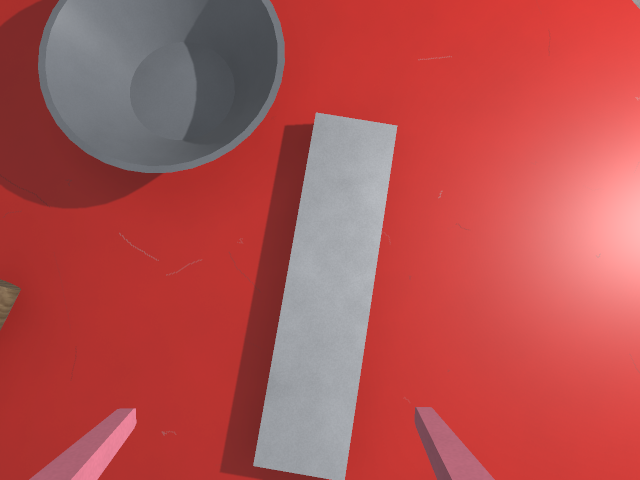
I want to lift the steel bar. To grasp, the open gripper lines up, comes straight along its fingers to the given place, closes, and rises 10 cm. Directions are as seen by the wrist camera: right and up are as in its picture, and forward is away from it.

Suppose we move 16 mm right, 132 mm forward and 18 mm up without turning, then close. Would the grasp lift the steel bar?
Yes
